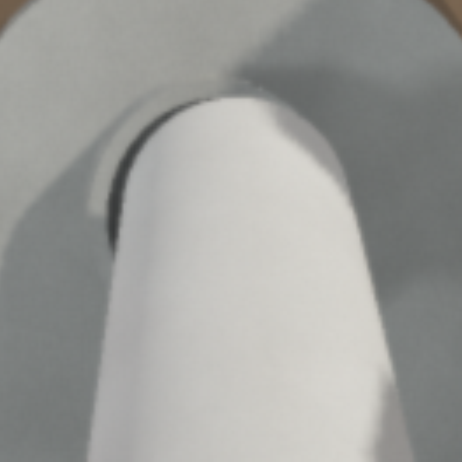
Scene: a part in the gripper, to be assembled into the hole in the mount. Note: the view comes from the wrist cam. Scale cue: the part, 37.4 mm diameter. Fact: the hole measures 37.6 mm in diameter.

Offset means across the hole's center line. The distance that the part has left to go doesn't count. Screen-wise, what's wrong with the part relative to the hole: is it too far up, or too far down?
It's too far up on the screen.
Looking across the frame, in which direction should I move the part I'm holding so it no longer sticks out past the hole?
To the left.
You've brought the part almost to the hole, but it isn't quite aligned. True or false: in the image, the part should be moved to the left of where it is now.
True
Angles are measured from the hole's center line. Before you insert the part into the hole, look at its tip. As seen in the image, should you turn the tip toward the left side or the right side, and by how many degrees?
The left side, 7 degrees
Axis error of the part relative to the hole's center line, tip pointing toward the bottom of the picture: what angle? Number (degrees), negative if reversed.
-14
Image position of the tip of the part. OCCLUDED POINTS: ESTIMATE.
(236, 210)
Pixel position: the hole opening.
(215, 212)
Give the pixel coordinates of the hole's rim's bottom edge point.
(215, 330)
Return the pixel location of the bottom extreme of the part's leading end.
(236, 322)
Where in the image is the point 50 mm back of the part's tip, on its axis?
(245, 381)
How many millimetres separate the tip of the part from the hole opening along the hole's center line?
Hard to tell when looking along the axis: about 5 to 32 mm. A look from the side would help.
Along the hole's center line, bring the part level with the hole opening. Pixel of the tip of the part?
(226, 196)
